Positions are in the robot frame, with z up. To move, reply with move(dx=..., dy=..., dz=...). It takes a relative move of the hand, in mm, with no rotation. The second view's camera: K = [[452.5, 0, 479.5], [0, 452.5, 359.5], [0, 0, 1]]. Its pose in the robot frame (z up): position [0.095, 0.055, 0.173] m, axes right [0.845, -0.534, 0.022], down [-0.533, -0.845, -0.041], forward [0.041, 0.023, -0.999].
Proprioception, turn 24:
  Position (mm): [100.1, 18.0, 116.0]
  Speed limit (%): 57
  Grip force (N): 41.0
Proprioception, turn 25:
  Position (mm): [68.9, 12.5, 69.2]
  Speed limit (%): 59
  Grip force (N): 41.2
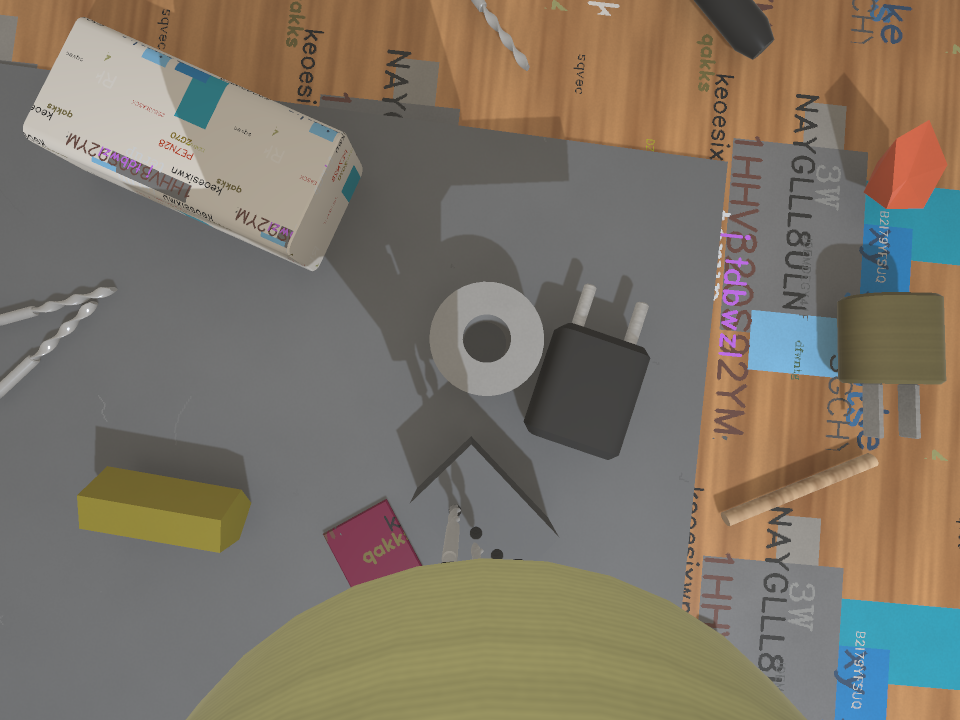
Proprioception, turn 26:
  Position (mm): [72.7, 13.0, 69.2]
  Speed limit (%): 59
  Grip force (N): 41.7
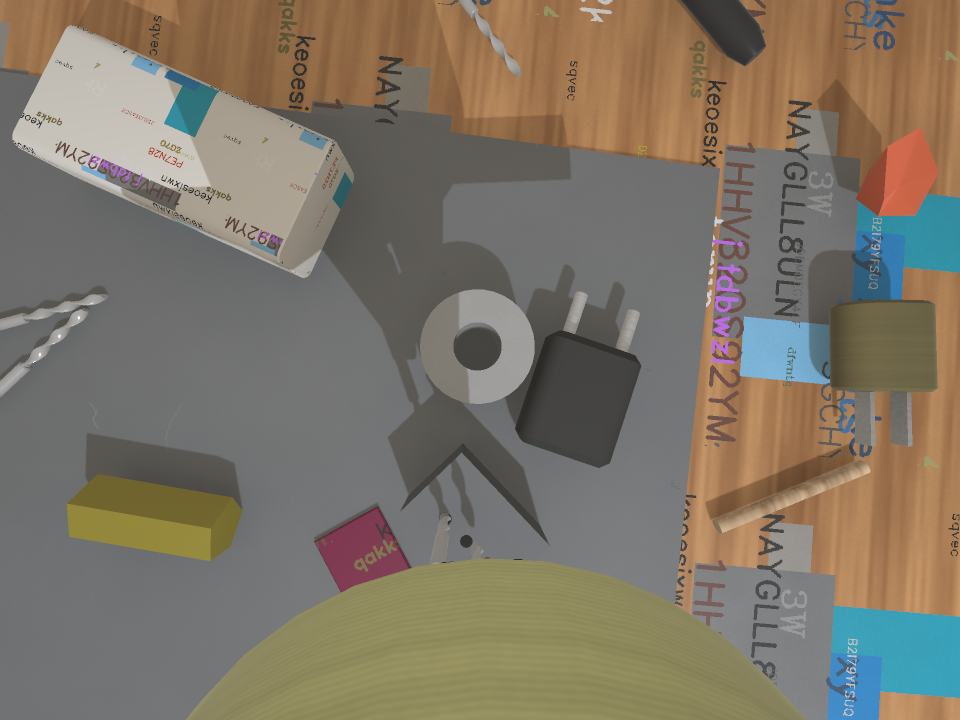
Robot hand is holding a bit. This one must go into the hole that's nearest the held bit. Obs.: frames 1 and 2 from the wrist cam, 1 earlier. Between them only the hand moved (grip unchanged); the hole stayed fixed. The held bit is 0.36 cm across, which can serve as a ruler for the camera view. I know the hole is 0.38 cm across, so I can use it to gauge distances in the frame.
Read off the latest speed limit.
59%
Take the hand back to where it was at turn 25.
move(dx=-3.8, dy=-0.5, dz=0.0)
